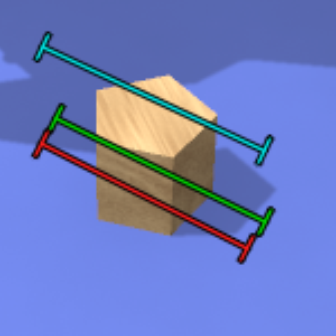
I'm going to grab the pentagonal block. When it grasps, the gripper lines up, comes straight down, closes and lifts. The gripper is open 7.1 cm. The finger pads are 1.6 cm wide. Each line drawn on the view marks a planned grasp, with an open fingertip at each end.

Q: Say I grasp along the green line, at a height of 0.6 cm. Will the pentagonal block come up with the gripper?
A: Yes
